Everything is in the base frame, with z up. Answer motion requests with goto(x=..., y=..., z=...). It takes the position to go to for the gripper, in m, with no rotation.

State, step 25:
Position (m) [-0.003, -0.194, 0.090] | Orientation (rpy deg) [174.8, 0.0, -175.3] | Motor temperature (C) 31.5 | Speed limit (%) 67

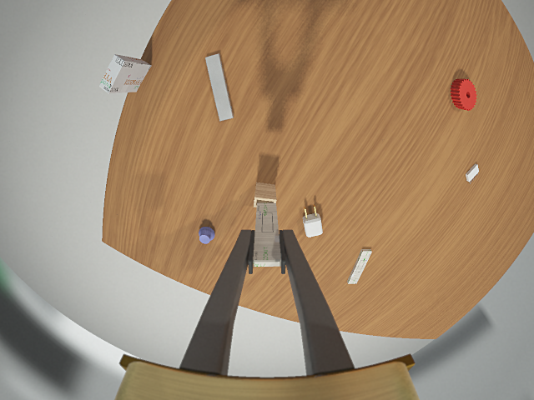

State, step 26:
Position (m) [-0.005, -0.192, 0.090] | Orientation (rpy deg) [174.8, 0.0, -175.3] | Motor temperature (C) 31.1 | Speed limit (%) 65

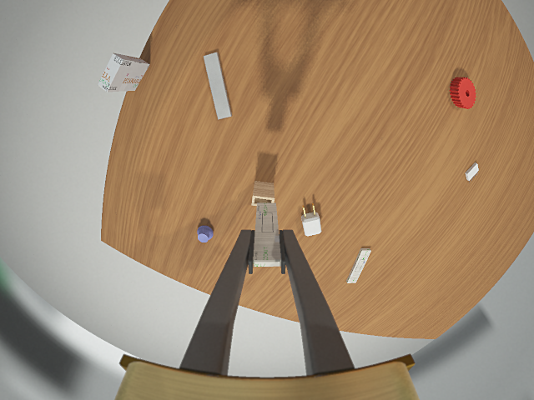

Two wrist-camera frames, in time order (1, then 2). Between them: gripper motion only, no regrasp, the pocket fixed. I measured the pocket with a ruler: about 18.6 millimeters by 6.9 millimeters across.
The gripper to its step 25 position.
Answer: goto(x=-0.003, y=-0.194, z=0.090)
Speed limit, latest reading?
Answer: 65%
